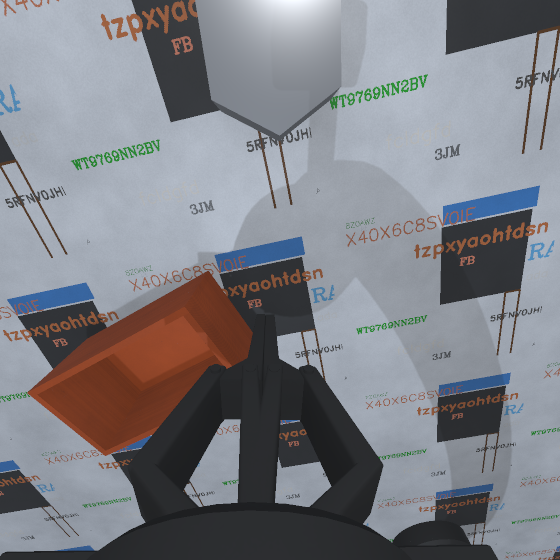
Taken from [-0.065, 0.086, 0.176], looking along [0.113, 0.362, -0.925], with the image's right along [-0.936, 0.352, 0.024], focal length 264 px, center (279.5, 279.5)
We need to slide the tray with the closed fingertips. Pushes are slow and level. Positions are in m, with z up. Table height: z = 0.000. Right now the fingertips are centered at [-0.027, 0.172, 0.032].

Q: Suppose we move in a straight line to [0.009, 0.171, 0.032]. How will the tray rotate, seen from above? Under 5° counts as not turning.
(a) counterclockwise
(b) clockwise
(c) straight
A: c

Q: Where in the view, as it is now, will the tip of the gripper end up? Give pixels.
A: [214, 346]

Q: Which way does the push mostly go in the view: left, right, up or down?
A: left

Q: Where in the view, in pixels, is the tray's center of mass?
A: [161, 356]

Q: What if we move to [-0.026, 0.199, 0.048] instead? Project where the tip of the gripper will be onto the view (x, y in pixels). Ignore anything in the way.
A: [280, 380]

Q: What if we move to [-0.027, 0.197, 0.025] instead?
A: [279, 353]
